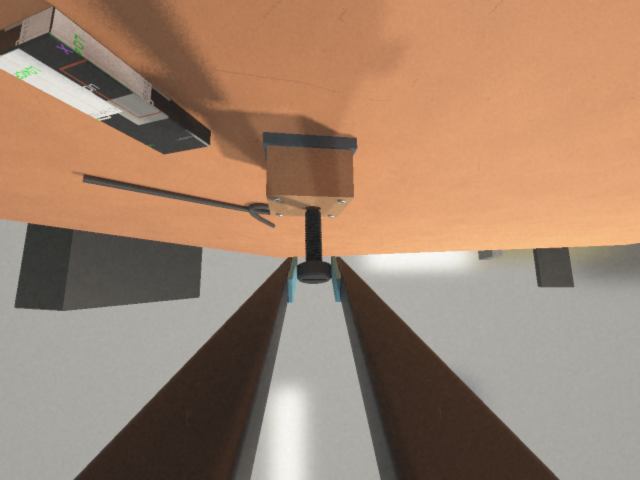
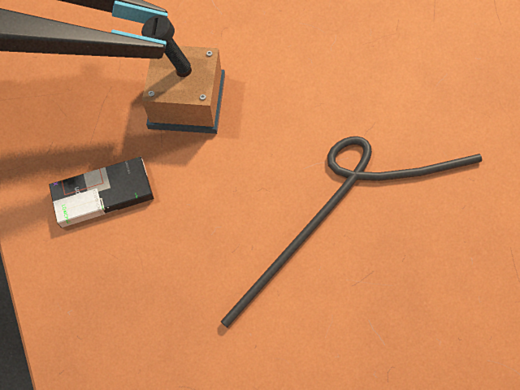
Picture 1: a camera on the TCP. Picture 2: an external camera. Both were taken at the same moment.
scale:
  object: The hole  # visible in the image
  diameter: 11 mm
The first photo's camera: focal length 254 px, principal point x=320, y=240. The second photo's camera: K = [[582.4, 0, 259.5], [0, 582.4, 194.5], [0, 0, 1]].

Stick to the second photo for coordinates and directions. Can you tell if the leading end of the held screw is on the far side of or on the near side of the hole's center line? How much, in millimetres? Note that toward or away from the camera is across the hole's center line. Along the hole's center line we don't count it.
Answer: far side, 0.3 mm
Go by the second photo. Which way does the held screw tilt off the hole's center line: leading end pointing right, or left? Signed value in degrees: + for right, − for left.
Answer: 16
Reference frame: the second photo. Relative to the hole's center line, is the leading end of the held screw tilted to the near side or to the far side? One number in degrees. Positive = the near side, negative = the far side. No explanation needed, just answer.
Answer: 5
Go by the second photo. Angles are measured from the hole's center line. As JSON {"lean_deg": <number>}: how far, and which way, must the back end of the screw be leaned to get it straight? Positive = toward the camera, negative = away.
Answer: {"lean_deg": 5}
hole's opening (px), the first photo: x=312, y=208
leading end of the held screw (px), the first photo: x=312, y=212
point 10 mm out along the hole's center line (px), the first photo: x=312, y=224
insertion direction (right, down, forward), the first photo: [-0.01, -0.99, 0.15]
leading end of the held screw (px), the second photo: x=184, y=67
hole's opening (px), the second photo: x=183, y=70
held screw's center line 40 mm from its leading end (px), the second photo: x=156, y=28
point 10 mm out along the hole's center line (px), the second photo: x=181, y=61
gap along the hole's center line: 2.3 mm
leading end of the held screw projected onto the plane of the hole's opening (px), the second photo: x=184, y=69
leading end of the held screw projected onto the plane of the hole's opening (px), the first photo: x=312, y=208
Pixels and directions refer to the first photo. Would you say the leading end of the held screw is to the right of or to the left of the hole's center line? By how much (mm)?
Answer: right, 0.5 mm
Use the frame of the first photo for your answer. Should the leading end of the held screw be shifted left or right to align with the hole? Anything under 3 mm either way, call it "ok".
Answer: ok
